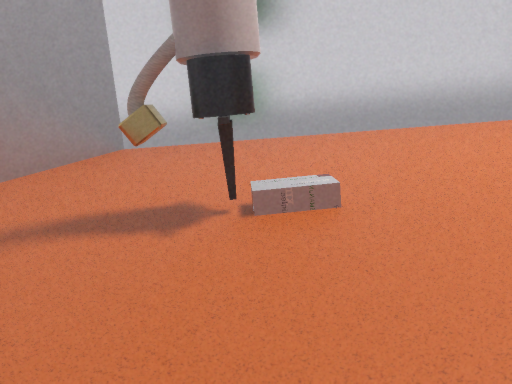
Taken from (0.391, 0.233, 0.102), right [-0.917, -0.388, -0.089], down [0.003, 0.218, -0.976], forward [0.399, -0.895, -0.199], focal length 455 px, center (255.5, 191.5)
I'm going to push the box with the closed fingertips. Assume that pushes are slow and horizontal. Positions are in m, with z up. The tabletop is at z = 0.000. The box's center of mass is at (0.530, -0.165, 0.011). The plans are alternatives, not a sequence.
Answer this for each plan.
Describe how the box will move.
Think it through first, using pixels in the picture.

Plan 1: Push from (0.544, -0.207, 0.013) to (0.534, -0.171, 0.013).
Center of mass: (293, 193)
Path: (293, 183) to (291, 190)
Looking along the push, its line passes 0.002 m right of the center of mass.
That leaves almost no lever to turn it.
Answer: It slides along with almost no turn.

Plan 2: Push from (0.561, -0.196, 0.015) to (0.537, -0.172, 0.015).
Center of mass: (293, 193)
Path: (273, 183) to (288, 187)
The line of the push goes through the center of mass.
That leaves almost no lever to turn it.
Answer: It slides along with almost no turn.

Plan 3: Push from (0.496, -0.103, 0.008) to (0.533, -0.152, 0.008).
Center of mass: (293, 193)
Path: (309, 215) to (285, 200)
Looking along the push, its line passes 0.011 m left of the center of mass.
Pushing on the left turns it clockwise.
Answer: It slides, and turns clockwise by about 10° (seen from above).

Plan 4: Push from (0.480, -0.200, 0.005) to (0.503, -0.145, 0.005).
Center of mass: (293, 193)
Path: (354, 191) to (316, 205)
Looking along the push, its line passes 0.033 m left of the center of mass.
Pushing on the left turns it clockwise.
Answer: It slides, and turns clockwise by about 30° (seen from above).

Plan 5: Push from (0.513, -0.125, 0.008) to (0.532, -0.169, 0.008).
Center of mass: (293, 193)
Path: (298, 208) to (293, 196)
The line of the push goes through the center of mass.
That leaves almost no lever to turn it.
Answer: It slides along with almost no turn.

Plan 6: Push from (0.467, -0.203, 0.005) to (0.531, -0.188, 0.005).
Center of mass: (293, 193)
Path: (368, 191) to (300, 195)
Looking along the push, its line passes 0.022 m right of the center of mass.
Pushing on the right turns it counterclockwise.
Answer: It slides, and turns counterclockwise by about 15° (seen from above).

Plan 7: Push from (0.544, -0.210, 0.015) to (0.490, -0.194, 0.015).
Center of mass: (293, 193)
Path: (293, 180) to (342, 183)
Looking along the push, its line passes 0.039 m left of the center of mass.
Pushing on the left turns it clockwise.
Answer: It slides, and turns clockwise by about 20° (seen from above).
